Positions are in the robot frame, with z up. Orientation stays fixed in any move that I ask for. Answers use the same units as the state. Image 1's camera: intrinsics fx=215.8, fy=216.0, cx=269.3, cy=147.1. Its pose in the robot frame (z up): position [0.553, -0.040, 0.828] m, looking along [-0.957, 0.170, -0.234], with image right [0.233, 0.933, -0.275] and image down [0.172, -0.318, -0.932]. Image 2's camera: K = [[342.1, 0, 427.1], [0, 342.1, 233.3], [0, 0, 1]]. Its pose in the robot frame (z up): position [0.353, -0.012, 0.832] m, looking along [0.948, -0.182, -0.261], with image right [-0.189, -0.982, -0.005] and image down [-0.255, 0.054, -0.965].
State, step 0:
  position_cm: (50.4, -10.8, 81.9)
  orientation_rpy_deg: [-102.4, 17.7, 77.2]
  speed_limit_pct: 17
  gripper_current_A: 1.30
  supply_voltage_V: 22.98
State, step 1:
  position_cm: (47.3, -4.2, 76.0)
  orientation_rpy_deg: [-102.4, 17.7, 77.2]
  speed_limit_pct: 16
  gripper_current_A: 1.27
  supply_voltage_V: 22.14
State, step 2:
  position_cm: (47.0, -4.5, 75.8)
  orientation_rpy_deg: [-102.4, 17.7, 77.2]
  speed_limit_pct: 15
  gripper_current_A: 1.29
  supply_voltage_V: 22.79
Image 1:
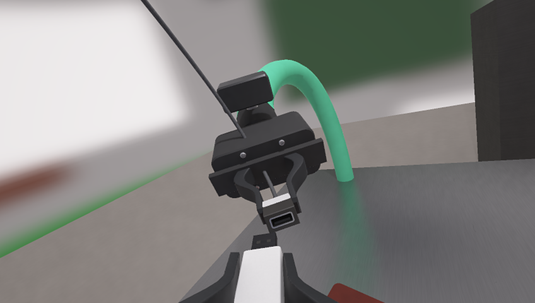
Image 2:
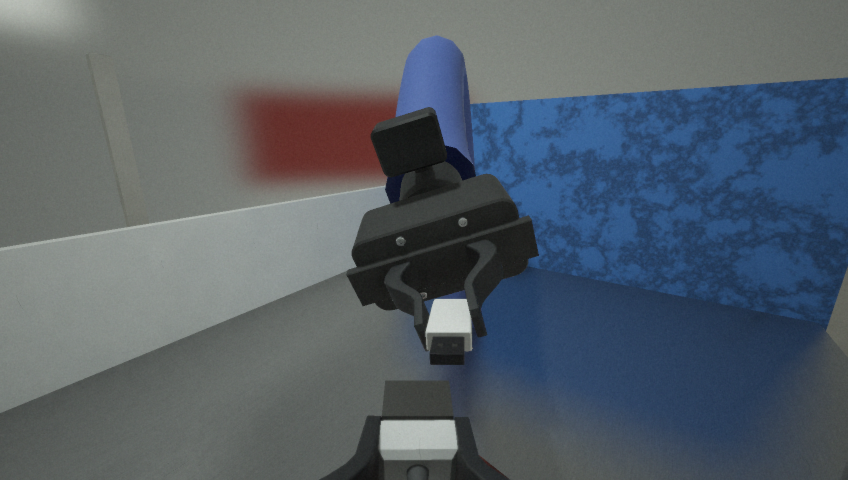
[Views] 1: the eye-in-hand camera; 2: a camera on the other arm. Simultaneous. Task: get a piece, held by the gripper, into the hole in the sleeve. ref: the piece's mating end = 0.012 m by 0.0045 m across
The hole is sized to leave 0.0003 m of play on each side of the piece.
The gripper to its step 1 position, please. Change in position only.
(0.3, 0.3, 0.2)

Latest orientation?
[-102.4, 17.7, 77.2]

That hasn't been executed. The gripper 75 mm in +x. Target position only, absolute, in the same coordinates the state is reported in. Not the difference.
(54.5, -4.5, 75.8)

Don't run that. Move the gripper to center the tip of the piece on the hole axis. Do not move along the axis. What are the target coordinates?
(47.2, -3.5, 75.7)
